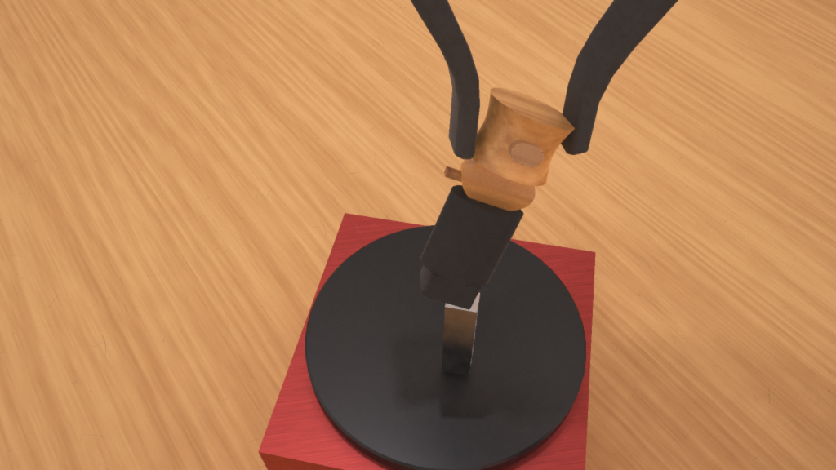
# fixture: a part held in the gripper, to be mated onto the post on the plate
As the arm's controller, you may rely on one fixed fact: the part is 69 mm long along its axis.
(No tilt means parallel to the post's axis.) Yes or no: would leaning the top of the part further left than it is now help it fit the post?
yes
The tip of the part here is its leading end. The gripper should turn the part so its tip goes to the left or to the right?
So the tip goes to the right.
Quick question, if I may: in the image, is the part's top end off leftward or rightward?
It is off 19.3° rightward.
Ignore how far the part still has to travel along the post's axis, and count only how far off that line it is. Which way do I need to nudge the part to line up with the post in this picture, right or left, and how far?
Right, 7 mm
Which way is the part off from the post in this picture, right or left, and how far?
Left, 7 mm
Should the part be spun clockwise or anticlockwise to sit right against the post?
clockwise
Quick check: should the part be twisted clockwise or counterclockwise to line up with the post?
clockwise
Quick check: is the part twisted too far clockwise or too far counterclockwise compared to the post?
counterclockwise
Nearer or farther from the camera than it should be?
nearer
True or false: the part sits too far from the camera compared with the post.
False
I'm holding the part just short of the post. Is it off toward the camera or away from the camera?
It's off toward the camera.
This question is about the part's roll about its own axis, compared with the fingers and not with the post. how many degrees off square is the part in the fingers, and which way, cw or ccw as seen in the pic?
5.8° cw
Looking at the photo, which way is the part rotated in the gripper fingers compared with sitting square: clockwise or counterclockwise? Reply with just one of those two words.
clockwise
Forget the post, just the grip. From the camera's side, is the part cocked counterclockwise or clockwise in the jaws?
clockwise
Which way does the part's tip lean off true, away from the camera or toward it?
Toward
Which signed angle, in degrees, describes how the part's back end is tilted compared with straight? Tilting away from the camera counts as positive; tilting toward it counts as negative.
+24.3°
